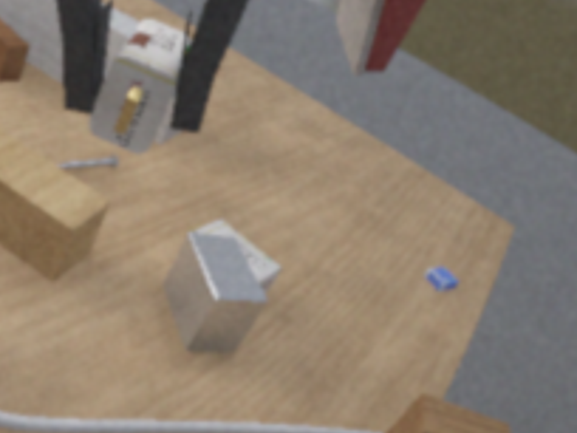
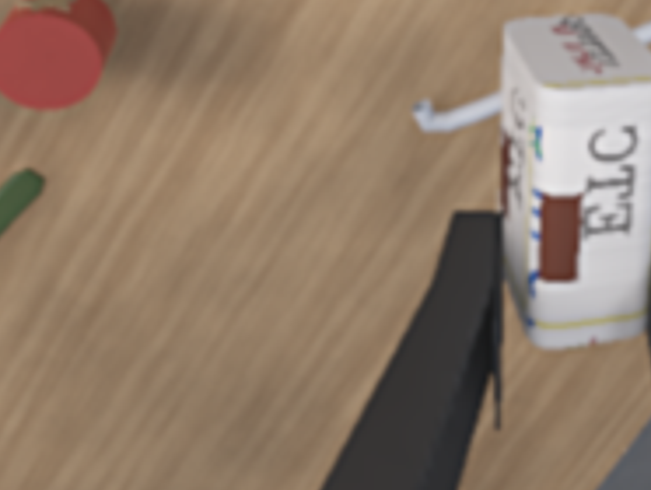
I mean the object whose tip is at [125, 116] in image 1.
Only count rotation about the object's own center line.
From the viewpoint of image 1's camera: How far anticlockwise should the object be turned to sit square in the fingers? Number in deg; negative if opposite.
14
